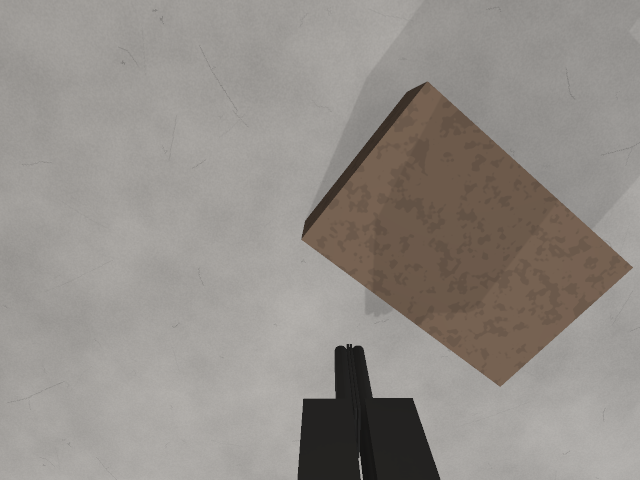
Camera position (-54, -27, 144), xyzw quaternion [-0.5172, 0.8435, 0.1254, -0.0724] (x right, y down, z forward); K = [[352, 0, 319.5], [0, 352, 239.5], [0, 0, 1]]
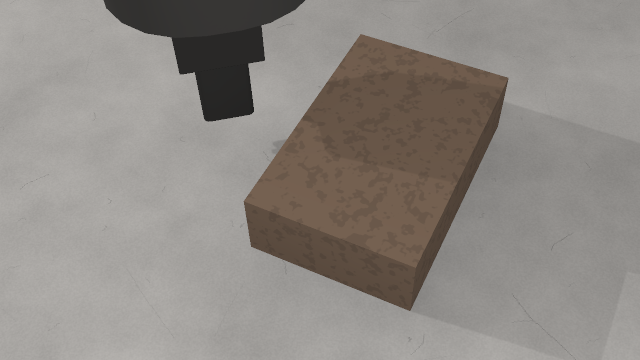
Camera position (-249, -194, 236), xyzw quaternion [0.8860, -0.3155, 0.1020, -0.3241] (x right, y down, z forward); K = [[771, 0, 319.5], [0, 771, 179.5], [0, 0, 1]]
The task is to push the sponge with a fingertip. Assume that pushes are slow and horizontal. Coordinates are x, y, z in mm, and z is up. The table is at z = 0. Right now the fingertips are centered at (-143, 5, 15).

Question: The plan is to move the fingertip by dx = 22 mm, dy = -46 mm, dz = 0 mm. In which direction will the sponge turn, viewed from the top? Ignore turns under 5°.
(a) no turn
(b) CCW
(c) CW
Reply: a
